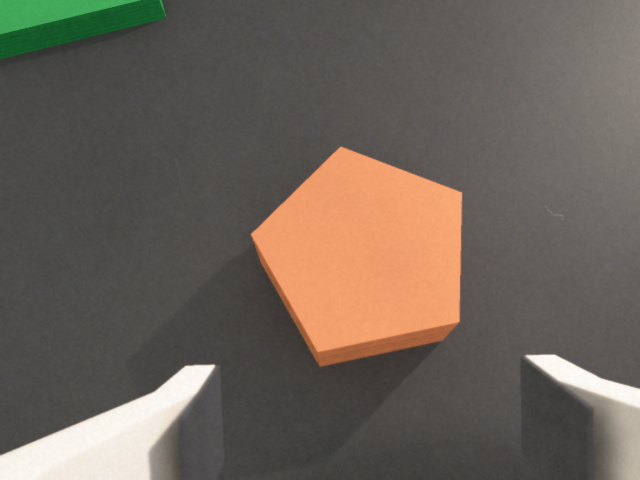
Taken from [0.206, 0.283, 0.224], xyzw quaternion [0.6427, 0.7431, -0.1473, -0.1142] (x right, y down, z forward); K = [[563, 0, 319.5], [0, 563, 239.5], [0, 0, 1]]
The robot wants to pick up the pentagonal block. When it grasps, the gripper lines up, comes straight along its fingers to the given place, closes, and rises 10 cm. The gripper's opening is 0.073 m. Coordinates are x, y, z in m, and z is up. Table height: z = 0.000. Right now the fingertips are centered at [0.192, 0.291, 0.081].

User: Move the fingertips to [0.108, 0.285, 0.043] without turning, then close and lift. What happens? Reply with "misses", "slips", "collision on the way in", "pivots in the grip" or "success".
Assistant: misses

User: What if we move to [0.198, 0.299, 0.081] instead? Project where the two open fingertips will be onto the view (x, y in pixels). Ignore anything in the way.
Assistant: [247, 441] and [551, 432]

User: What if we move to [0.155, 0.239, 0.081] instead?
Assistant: [64, 245] and [329, 236]
